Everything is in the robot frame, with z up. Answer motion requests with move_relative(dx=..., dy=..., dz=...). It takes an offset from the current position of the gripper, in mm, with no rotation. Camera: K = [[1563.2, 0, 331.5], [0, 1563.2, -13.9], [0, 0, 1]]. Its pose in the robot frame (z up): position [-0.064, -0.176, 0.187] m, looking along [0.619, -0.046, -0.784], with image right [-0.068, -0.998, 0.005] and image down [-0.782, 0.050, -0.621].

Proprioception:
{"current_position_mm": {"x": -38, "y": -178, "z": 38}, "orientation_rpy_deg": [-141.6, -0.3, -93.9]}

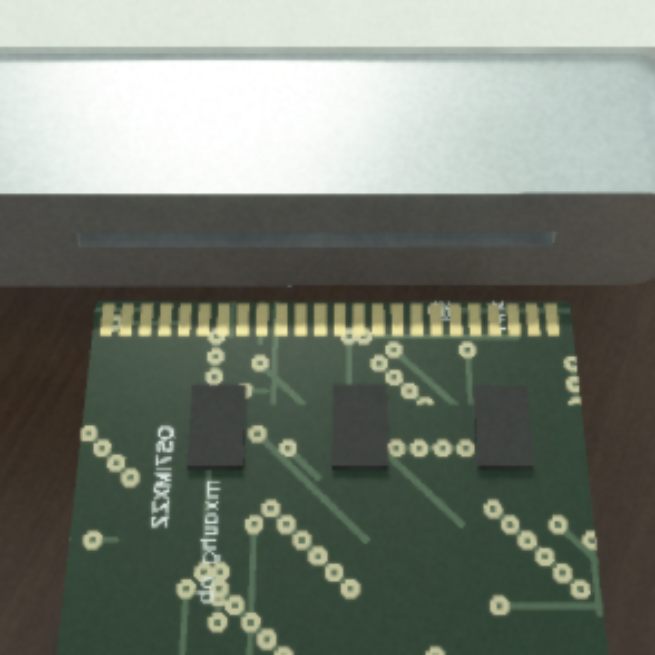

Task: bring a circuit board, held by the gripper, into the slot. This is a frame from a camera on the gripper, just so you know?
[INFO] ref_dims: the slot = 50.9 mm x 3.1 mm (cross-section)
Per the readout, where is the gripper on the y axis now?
-178 mm

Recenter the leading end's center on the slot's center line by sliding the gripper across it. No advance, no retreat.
move_relative(dx=0, dy=2, dz=2)
